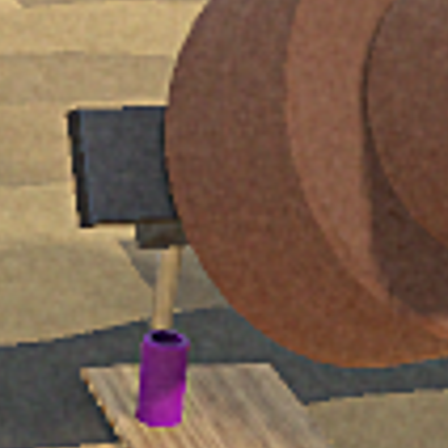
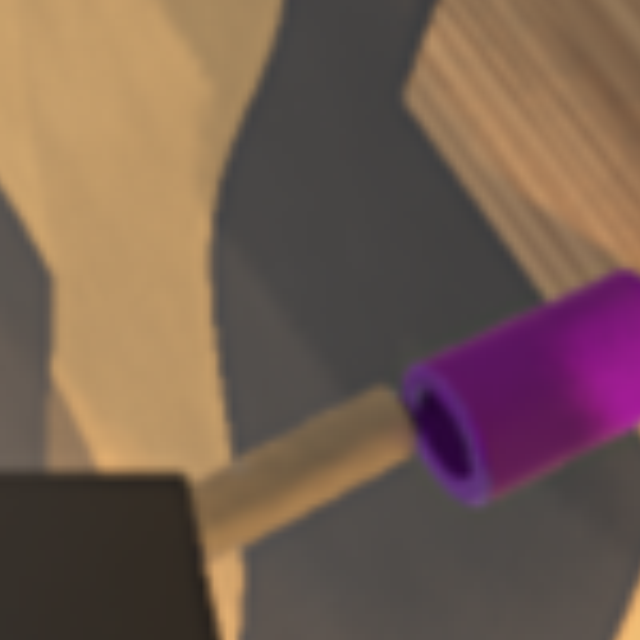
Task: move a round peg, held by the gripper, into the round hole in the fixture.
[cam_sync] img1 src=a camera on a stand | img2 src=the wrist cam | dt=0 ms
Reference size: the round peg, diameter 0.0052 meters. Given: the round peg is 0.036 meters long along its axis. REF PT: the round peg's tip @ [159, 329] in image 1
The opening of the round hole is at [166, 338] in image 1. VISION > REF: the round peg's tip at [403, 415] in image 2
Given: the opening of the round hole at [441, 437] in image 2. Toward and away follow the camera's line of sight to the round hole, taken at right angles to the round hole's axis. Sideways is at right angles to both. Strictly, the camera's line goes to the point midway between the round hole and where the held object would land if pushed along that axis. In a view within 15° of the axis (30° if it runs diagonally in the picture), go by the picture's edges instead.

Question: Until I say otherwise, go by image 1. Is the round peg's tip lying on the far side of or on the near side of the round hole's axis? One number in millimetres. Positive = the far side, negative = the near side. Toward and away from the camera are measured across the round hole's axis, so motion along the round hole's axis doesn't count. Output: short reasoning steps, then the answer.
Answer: Image 1: tip at [159, 329], round hole at [166, 338]
Image 2: tip at [403, 415], round hole at [441, 437]
Let g be the gap along the axis, d the offset away from image 1's camera, and s the offset to the right in image 1
s ≈ -1.7 mm
In image 1 it looks 2.0 mm out along the axis: 0.93 g + 0.36 d = 2.0
In image 2 it looks -2.4 mm across the axis (down is positive): -1.0 d + 0.03 s = -2.4
Solving: g = 1.2 mm, d = 2.3 mm
Answer: 2.3
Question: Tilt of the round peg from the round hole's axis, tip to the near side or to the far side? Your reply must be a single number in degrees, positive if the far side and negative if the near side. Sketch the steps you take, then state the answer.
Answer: If it were straight, the round peg would be seen about 69° from end-on
It's seen about 67° from end-on
Its back end leans 69 - 67 = 2° to the near side, so its tip points to the far side
Answer: 2
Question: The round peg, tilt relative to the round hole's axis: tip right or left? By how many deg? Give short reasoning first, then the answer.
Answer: Tip at [159, 329]
10 mm back along its center line: [166, 287]
If it were straight, that would be at [164, 286]
The difference has a component of 2.5 px right
At about 4.56 px/mm, that's 2.5 / 4.56 = 0.5 mm
Its back end leans asin(0.5 / 10) = 3° that way, so its tip points left
Answer: left, 3 degrees
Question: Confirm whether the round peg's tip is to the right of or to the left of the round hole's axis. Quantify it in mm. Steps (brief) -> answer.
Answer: Tip at [159, 329], round hole at [166, 338]
Gap along the axis ≈ 1.2 mm
Pushed straight in, it lands at [159, 334]
Its miss has a component of 7.8 px left
Scale that way ≈ 4.54 px/mm
Offset = 7.8 / 4.54 = 1.7 mm
Answer: left, 1.7 mm
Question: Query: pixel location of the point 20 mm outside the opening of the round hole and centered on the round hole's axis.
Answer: [175, 253]
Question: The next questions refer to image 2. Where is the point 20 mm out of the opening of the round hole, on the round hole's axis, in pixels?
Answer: [199, 556]
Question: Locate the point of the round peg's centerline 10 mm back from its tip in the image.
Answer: [291, 475]
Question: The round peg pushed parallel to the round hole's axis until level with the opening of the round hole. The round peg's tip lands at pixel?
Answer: [417, 409]
